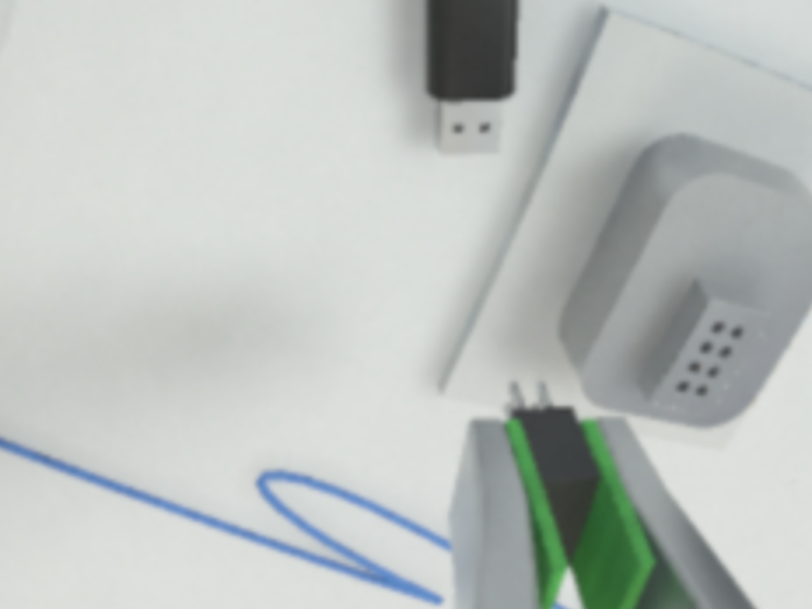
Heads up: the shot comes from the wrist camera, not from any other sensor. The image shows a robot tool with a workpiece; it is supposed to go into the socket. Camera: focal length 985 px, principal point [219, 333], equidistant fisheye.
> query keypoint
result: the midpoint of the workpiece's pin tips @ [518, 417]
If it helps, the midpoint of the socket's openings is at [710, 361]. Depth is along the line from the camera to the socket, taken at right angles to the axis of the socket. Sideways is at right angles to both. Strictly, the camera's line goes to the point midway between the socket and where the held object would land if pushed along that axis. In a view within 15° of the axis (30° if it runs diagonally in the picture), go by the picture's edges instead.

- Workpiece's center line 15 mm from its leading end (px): [537, 473]
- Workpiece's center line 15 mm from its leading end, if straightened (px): [537, 473]
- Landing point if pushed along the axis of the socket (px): [503, 378]
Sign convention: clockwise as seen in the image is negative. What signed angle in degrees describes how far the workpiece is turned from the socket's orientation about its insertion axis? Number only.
14
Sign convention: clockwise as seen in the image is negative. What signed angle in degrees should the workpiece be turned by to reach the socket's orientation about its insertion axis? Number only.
-14
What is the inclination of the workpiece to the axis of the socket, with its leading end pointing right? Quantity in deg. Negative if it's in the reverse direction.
0
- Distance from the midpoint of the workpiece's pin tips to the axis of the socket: 44.4 mm
